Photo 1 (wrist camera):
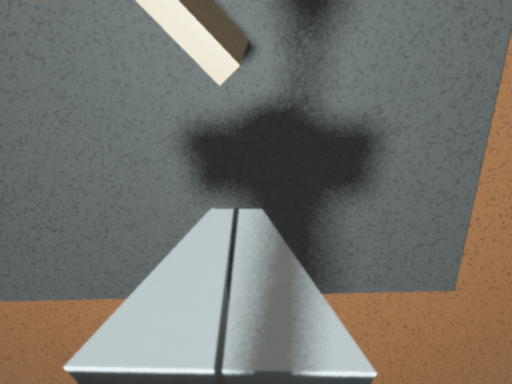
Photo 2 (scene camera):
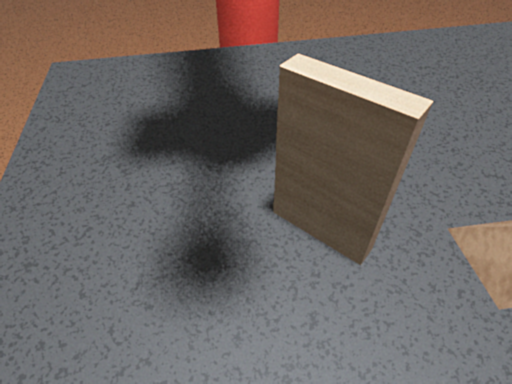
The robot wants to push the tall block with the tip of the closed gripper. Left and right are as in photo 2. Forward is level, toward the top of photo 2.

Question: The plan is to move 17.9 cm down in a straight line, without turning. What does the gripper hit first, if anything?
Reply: Nothing
